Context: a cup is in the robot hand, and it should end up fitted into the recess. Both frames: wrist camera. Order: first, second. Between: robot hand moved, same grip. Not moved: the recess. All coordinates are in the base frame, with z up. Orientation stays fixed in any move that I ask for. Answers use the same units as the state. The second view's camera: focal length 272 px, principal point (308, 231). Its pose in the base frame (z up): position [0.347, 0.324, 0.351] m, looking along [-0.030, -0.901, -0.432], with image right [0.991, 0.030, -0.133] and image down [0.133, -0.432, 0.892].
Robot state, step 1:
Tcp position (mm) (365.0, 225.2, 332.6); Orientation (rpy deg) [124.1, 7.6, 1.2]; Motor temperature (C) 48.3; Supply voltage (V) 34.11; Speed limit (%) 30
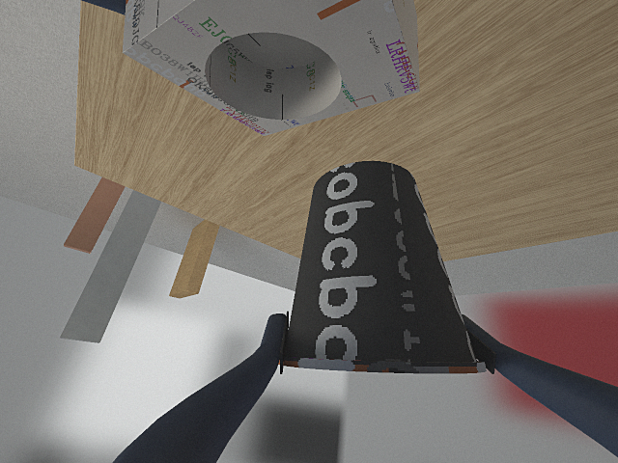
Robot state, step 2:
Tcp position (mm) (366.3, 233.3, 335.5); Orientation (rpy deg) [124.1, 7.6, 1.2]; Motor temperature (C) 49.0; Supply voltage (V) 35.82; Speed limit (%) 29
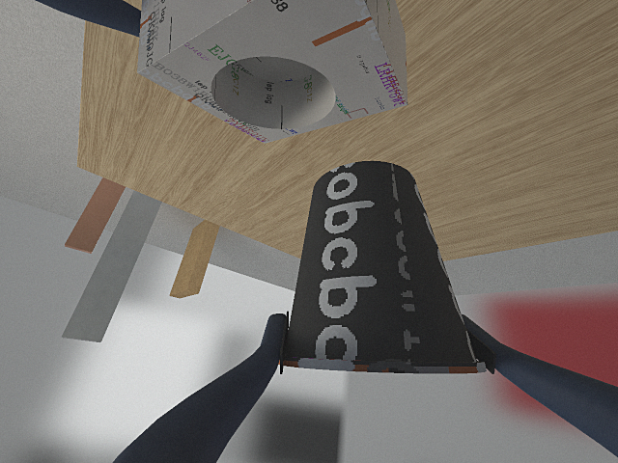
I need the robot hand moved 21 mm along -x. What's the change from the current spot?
(-21.0, 0.0, 0.0)
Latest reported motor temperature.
49.0 C
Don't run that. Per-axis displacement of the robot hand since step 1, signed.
(1.3, 8.1, 2.9)
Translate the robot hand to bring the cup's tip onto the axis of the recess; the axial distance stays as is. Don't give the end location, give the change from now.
(-32.5, 1.1, 5.0)
